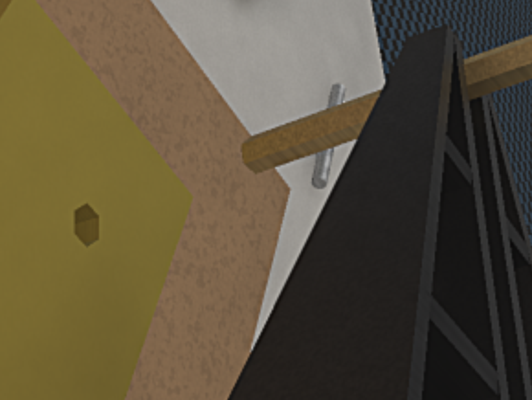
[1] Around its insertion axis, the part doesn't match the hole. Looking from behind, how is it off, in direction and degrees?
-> Counter-clockwise by 7.0°
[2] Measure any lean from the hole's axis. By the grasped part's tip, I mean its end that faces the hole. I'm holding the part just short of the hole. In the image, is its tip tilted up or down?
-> Down
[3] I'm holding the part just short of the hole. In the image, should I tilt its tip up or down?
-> Up
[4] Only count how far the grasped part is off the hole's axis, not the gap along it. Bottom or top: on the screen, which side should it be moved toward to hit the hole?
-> bottom
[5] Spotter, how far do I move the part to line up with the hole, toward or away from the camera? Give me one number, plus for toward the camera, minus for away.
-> +7.9 mm
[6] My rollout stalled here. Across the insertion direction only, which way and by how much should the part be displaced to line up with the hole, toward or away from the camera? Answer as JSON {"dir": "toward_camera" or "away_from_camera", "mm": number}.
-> {"dir": "toward_camera", "mm": 7.9}
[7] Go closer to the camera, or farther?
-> Closer.
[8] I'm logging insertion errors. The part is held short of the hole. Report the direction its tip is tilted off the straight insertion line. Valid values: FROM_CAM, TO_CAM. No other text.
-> FROM_CAM
